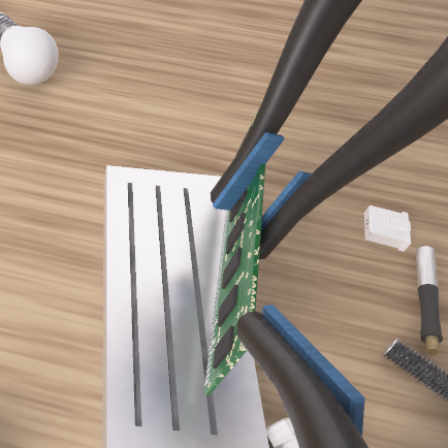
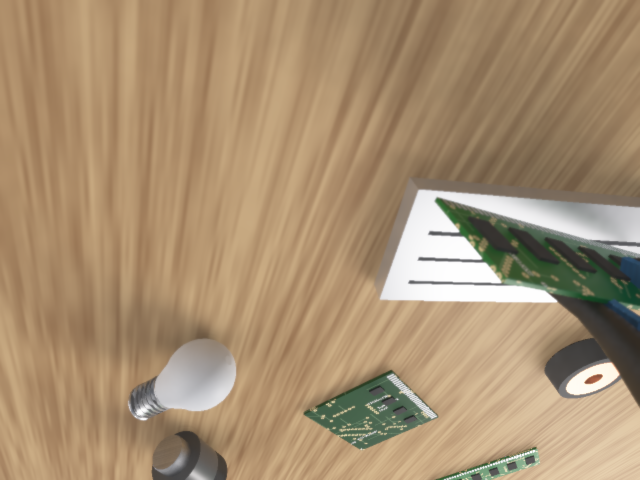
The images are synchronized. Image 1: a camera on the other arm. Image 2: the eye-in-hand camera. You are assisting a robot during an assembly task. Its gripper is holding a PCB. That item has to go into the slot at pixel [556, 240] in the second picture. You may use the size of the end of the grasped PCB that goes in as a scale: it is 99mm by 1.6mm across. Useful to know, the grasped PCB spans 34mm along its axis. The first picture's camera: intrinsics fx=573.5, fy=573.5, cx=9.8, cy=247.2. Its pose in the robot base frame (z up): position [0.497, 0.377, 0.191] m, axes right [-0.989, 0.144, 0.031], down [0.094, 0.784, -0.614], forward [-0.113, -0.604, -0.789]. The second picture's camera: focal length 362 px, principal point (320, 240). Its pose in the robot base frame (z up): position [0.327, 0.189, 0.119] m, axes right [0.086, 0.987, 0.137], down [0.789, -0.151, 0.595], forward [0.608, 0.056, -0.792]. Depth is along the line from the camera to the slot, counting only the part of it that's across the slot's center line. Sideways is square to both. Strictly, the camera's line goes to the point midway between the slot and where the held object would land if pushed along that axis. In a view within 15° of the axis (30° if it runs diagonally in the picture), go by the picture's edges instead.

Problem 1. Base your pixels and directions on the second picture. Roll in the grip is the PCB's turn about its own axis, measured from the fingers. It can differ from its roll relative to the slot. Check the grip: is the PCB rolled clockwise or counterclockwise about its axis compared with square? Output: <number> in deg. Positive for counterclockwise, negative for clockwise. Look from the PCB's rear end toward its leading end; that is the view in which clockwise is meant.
-29
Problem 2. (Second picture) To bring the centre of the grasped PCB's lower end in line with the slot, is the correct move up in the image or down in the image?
Down
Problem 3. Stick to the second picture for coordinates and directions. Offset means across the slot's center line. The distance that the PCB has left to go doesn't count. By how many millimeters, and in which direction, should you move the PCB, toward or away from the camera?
10.9 mm away from the camera
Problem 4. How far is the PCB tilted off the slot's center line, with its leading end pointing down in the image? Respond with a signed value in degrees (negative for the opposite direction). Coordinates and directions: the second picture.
+1
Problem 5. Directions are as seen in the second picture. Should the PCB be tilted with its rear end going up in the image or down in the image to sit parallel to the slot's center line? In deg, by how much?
Down, 1°
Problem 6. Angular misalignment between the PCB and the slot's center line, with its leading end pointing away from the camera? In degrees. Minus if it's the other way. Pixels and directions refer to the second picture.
-1
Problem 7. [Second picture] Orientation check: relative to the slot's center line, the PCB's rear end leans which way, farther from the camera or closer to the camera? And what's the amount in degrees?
Farther, 1°
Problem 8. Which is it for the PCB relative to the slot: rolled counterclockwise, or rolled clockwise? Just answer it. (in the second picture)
Clockwise
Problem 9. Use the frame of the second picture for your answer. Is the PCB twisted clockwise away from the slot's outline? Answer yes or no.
Yes
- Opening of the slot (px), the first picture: (197, 292)
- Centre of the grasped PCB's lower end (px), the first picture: (221, 263)
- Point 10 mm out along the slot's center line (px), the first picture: (206, 275)
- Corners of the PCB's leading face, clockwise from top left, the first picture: (230, 168), (234, 169), (210, 387), (204, 386)
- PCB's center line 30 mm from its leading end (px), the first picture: (255, 206)
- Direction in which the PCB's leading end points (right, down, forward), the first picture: [-0.04, 0.59, 0.81]
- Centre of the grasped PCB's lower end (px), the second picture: (558, 233)
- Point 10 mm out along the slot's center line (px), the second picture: (575, 257)
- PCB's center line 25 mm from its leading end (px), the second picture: (622, 286)
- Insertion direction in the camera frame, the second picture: [-0.14, -0.60, 0.79]
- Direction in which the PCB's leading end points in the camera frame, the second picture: [-0.17, -0.59, 0.79]
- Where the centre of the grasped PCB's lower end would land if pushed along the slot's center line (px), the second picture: (546, 222)
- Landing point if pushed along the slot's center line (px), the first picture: (215, 274)
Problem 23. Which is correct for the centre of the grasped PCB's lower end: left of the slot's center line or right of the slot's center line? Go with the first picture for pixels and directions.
Right
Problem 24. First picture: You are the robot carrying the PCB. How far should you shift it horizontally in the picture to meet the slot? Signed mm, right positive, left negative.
-2.4 mm
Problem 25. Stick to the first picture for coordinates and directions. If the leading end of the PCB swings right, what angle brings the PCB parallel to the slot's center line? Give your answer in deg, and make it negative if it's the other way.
+1
